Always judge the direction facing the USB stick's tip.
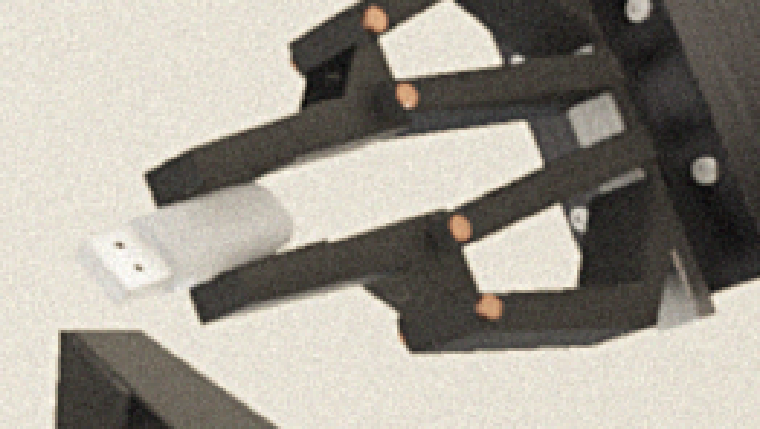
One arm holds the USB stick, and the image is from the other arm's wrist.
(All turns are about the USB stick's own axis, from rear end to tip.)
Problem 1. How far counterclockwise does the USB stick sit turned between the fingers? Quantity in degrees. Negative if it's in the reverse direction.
24
